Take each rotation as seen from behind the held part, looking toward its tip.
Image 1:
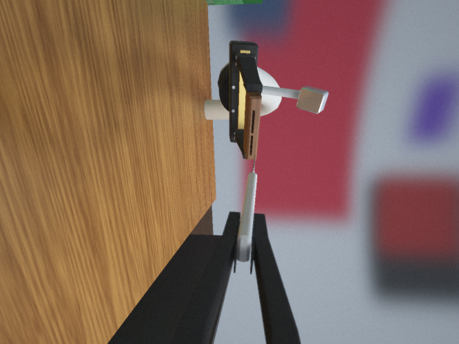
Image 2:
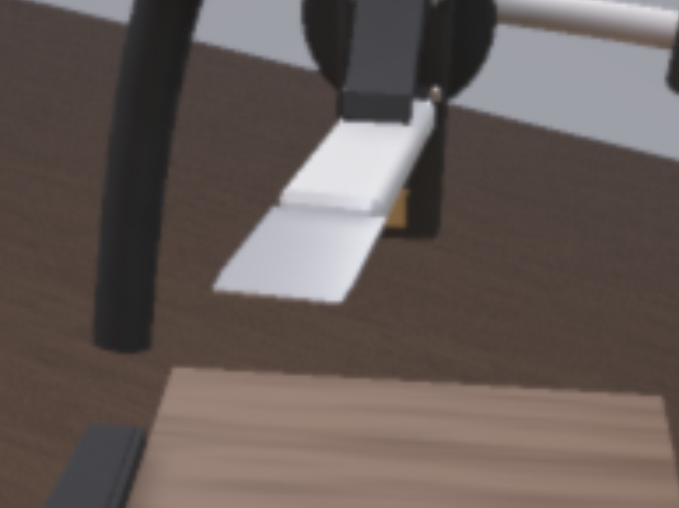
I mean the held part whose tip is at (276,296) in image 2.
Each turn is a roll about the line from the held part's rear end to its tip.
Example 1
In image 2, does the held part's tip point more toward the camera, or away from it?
Toward
